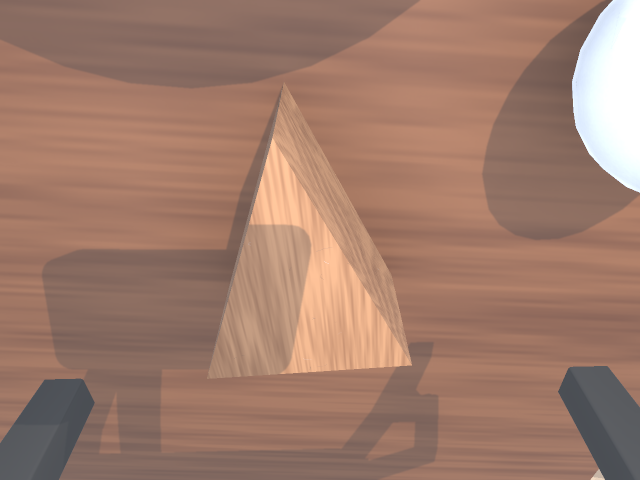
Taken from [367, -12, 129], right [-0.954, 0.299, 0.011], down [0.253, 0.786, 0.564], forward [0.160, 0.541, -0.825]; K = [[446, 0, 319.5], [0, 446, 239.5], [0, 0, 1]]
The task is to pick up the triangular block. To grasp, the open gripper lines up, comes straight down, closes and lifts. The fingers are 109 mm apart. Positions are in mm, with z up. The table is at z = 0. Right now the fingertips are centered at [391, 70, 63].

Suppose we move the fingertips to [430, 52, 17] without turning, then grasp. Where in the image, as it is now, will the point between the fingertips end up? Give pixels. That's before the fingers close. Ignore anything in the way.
[183, 249]

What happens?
A finger hits the triangular block on the way in.

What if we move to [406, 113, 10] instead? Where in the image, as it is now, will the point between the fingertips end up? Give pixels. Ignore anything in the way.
[317, 344]

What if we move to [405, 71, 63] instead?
[270, 399]
